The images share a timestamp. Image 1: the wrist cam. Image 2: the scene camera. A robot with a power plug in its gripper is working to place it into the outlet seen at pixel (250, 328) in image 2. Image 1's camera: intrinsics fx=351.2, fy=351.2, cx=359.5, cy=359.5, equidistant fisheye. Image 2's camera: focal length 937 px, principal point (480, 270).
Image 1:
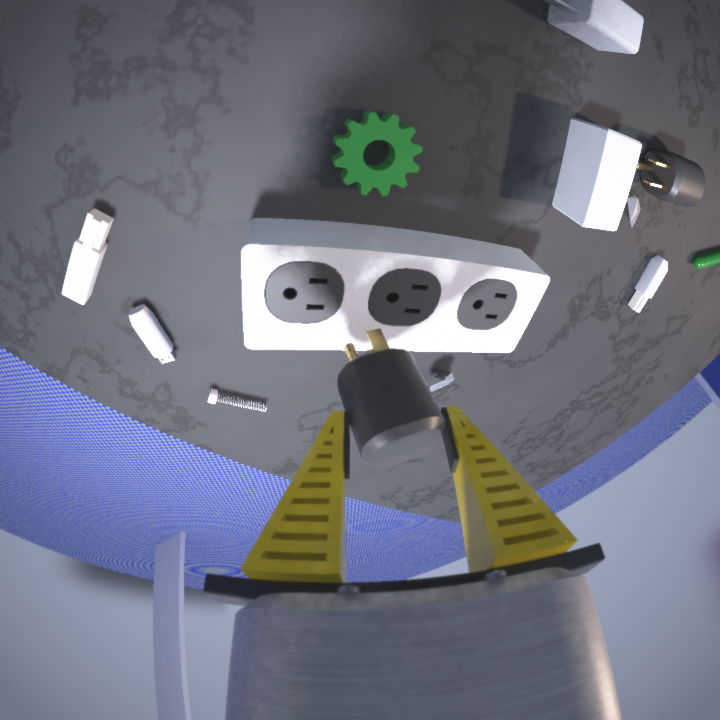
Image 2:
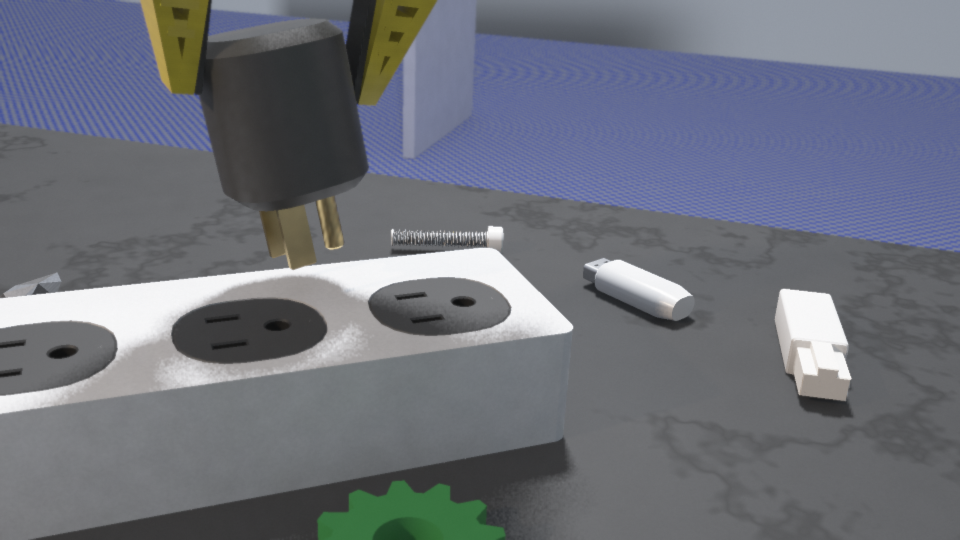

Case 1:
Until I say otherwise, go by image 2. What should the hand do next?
Tilt the power plug's rear end 10° right and 4° toward the camera, pivoting on its tip. Turn it 12° clockwise, as seen from its rear end. Shift the power plug 14.8 mm left and 21.2 mm toward the camera. Then push it straight in.
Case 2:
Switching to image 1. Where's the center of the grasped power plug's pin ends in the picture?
(361, 342)
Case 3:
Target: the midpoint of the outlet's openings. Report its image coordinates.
(405, 299)
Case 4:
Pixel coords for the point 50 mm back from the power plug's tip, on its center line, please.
(403, 442)
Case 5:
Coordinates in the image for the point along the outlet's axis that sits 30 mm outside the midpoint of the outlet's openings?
(426, 343)
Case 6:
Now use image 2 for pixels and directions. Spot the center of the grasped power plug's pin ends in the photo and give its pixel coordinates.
(313, 253)
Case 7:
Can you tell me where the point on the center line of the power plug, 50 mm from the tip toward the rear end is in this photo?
(266, 42)
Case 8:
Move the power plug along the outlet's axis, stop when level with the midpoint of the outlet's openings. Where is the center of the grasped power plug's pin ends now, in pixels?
(314, 285)
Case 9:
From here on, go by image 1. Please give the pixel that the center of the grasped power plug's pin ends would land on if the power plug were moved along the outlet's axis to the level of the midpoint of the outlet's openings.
(358, 331)
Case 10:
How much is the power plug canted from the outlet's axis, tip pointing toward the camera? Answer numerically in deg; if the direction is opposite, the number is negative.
10
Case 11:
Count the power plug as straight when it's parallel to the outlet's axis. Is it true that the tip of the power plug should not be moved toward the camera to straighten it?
Yes
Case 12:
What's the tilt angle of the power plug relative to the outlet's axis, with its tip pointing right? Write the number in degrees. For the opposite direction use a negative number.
-5
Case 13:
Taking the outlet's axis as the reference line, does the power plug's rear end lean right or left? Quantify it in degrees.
right, 5°
